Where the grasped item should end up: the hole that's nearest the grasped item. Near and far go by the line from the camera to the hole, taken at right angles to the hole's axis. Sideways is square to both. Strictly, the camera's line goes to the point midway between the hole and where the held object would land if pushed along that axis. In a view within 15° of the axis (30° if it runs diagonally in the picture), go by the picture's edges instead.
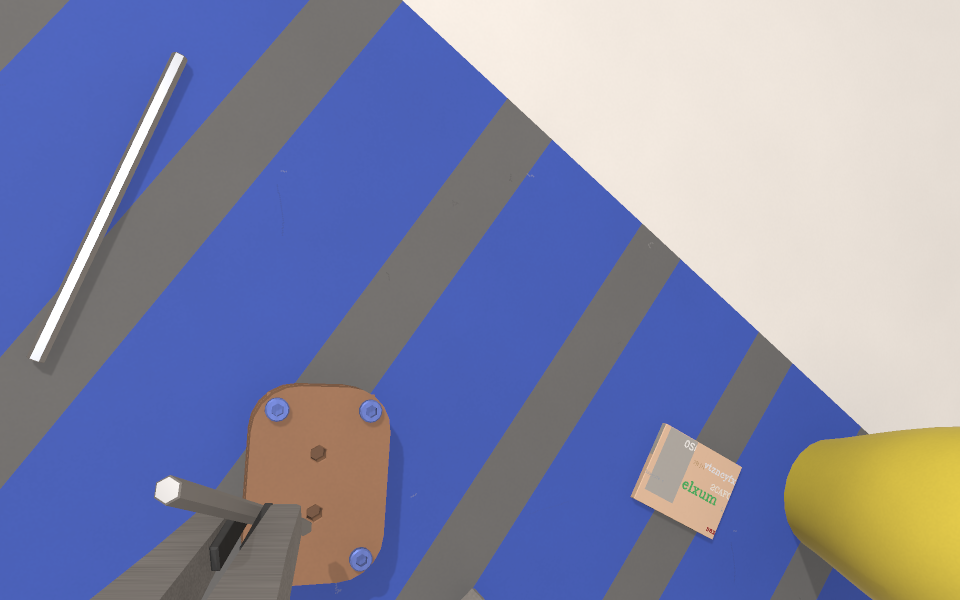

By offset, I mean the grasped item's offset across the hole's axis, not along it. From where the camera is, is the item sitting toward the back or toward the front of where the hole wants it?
front

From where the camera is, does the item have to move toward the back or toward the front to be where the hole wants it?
back

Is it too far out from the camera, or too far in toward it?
Too far in toward the camera, 3.1 mm.

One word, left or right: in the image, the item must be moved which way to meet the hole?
right

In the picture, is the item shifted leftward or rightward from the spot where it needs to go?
It's shifted leftward.

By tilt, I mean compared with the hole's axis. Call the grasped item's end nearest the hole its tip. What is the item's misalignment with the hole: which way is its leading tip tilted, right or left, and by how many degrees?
Right, 8 degrees

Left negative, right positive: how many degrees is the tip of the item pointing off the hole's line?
8°

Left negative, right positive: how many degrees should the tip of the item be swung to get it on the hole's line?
-8°

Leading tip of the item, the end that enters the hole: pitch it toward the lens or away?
Toward the lens
